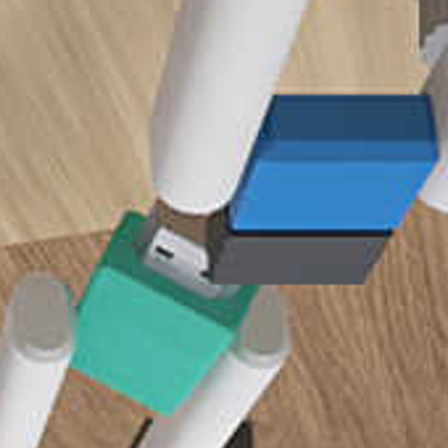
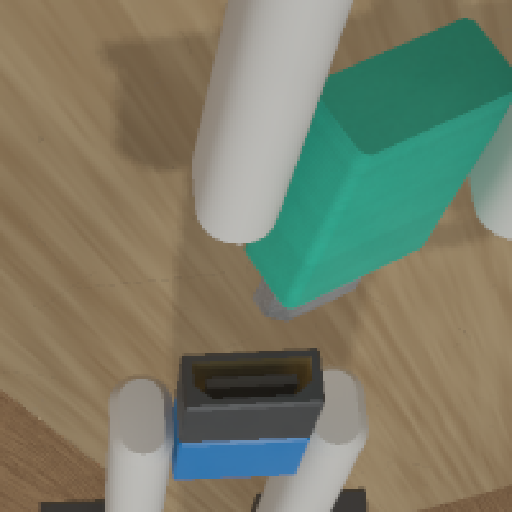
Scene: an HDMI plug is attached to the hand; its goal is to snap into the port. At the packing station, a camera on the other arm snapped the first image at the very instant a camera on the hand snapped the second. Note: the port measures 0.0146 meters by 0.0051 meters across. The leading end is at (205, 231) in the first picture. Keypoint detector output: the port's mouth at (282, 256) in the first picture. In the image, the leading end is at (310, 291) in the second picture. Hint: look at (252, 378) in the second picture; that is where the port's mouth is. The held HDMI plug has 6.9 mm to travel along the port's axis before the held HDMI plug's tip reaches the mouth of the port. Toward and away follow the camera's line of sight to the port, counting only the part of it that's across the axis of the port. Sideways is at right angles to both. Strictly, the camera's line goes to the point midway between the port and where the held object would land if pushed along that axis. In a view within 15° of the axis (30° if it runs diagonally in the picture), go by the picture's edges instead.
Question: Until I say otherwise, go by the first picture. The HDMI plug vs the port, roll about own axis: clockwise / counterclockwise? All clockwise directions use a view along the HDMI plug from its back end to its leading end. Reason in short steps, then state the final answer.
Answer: Across its leading end, its midline runs from (153, 203) to (258, 259)
Matched to the port, that would run from (148, 227) to (262, 235)
So it's rolled about 27° counterclockwise
So: Counterclockwise
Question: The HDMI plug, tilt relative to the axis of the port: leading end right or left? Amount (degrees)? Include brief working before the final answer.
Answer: Leading end at (205, 231)
30 mm back along its center line: (135, 345)
If it were straight, that would be at (161, 351)
The difference has a component of 26.5 px left
At about 7.18 px/mm, that's 26.5 / 7.18 = 3.7 mm
Its back end leans asin(3.7 / 30) = 7° that way, so its leading end points right
So: Right, 7°
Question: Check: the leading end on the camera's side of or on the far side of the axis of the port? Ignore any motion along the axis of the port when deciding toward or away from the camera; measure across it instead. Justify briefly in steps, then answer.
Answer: The first picture: leading end at (205, 231), port at (282, 256)
The second picture: leading end at (310, 291), port at (252, 378)
Let g be the gap along the axis, d the offset away from the first picture's camera, and s the offset to the right in the first picture
s ≈ -9.2 mm
In the first picture it looks 0.8 mm out along the axis: 0.57 g - 0.82 d - 0.04 s = 0.8
In the second picture it looks 11.5 mm out along the axis: 0.46 g + 0.66 d - 0.6 s = 11.5
Solving: g = 6.9 mm, d = 4.3 mm
So: Far side
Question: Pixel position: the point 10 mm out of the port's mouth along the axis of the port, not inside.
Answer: (260, 301)
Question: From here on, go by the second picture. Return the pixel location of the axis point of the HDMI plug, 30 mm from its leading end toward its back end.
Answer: (398, 124)
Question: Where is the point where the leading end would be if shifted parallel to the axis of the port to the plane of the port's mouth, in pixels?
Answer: (301, 320)
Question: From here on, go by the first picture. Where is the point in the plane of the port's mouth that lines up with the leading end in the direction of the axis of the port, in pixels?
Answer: (218, 197)
